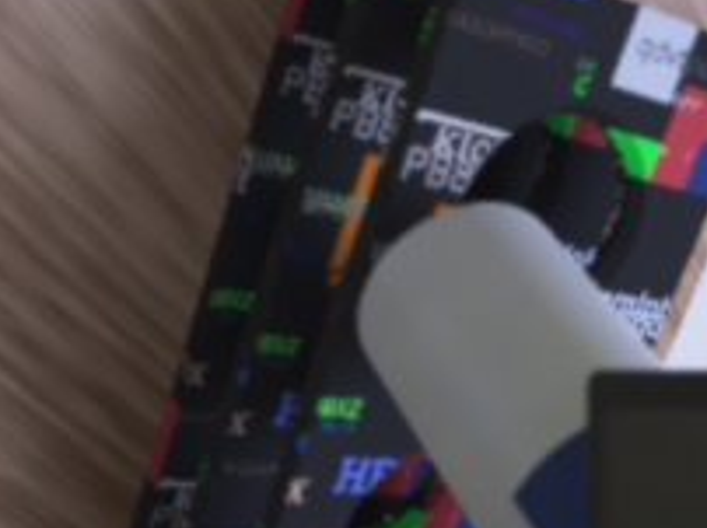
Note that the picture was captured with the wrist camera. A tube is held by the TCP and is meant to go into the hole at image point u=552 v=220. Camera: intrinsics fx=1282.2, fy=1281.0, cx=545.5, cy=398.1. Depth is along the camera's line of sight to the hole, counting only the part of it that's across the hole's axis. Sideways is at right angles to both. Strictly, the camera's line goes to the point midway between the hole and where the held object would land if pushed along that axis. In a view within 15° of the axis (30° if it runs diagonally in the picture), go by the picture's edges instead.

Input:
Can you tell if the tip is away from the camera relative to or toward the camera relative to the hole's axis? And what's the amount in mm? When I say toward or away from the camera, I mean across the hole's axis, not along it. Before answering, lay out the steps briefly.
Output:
Tip at (458, 294), hole at (552, 220)
Gap along the axis ≈ 10.8 mm
Pushed straight in, it lands at (418, 262)
Its miss has a component of 86.8 px toward the camera
Scale that way ≈ 5.45 px/mm
Offset = 86.8 / 5.45 = 15.9 mm
Answer: Toward, 15.9 mm

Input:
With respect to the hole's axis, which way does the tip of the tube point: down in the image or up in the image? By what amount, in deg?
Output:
Up, 11°
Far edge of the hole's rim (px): (611, 265)
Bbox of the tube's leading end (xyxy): [366, 209, 545, 372]
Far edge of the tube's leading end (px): (518, 331)
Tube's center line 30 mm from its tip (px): (564, 437)
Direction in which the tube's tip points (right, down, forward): [-0.45, -0.61, 0.65]
